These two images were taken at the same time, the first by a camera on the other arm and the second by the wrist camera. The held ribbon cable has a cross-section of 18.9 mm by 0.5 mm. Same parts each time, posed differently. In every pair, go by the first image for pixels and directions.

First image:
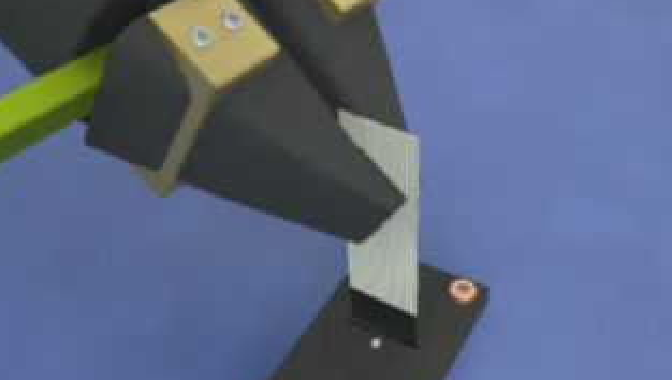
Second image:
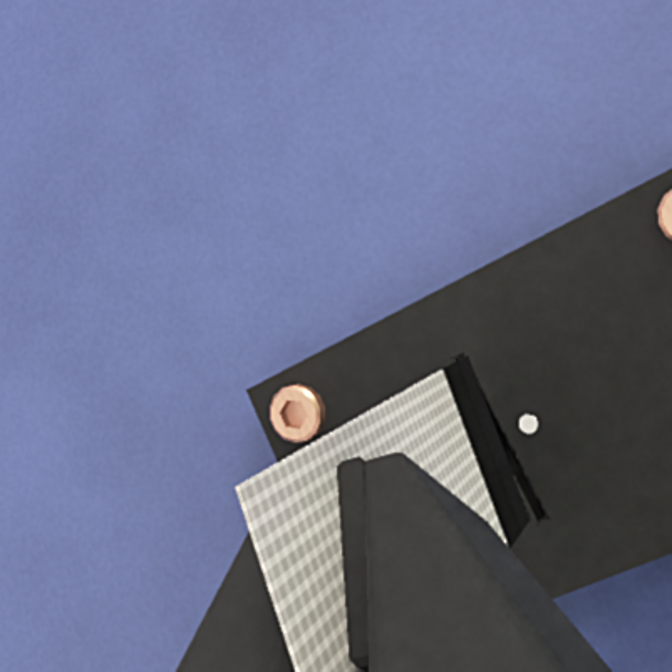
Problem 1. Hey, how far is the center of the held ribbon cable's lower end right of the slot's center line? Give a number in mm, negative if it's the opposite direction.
0.1
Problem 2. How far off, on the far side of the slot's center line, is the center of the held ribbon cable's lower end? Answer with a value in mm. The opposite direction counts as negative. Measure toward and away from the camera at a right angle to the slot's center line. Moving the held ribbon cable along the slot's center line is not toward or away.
-0.1
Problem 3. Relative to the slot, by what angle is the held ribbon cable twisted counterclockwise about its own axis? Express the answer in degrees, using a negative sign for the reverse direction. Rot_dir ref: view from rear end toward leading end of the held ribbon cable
-8
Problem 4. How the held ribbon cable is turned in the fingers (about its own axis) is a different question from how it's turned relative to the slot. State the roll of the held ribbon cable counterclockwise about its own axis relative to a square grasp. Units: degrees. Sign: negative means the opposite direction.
0
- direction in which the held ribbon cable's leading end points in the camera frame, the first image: [0.02, 0.71, 0.71]
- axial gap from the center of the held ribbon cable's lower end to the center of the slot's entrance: 1.2 mm

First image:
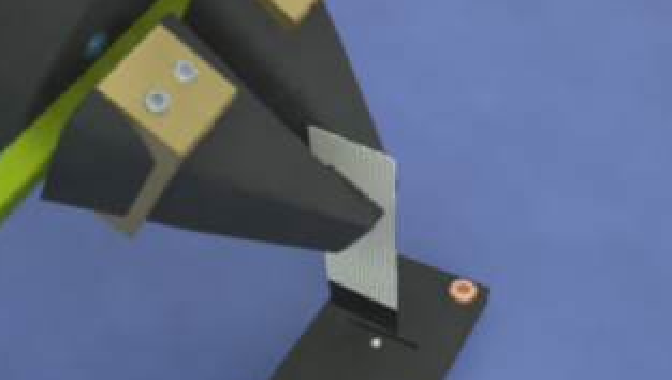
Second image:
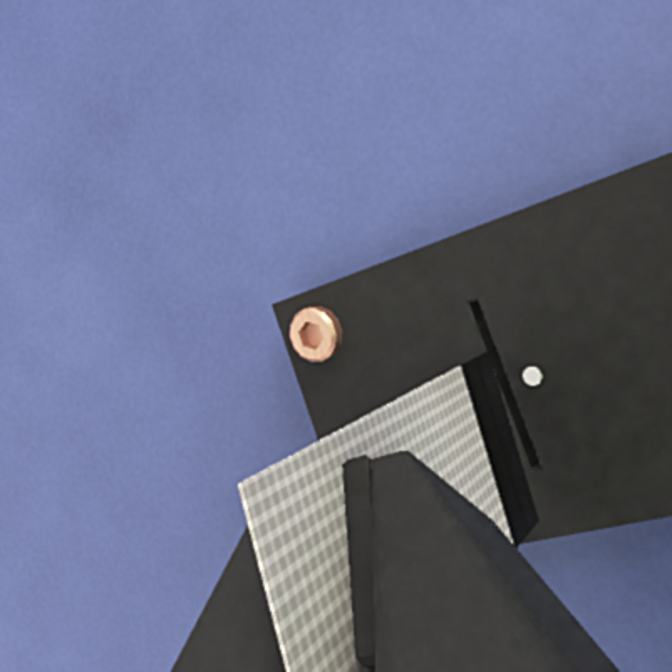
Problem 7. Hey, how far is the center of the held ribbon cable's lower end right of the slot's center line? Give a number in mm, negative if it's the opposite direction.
-4.7
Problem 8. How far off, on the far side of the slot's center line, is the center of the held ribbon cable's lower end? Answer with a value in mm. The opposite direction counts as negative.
2.6
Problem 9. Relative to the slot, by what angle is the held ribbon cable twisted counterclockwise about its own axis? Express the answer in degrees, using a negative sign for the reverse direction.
-4
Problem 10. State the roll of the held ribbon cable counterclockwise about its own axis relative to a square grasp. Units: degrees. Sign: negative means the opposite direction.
-4
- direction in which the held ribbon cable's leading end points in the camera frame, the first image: [0.02, 0.57, 0.82]
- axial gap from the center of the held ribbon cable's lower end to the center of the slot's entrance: 2.4 mm
